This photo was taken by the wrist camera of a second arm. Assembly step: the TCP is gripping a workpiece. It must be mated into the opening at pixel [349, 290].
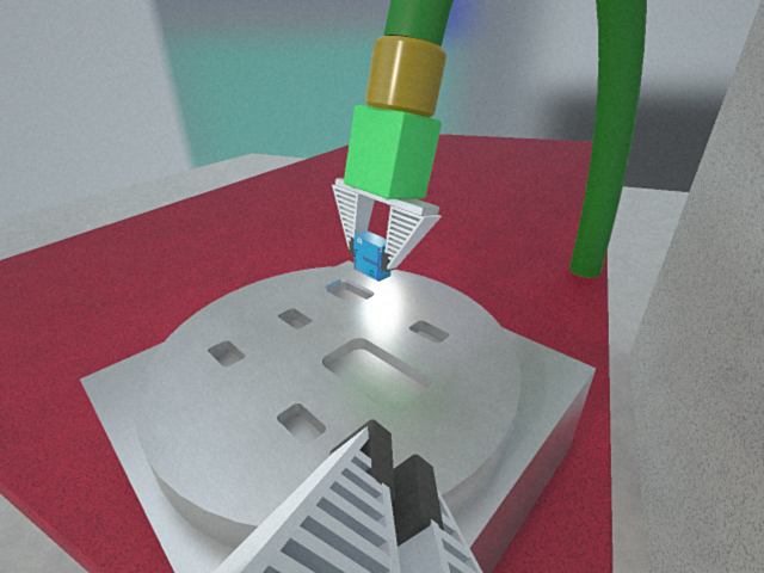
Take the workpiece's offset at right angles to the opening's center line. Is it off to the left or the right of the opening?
right
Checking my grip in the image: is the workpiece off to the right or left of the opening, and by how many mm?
Right, 19 mm
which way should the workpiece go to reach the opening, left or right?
left
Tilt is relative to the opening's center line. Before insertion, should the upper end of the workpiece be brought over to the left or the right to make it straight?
left
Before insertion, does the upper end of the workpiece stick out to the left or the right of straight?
right
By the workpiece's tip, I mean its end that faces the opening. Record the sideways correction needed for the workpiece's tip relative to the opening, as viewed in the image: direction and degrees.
Right, 3°
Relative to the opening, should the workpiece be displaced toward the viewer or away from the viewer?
Toward the viewer
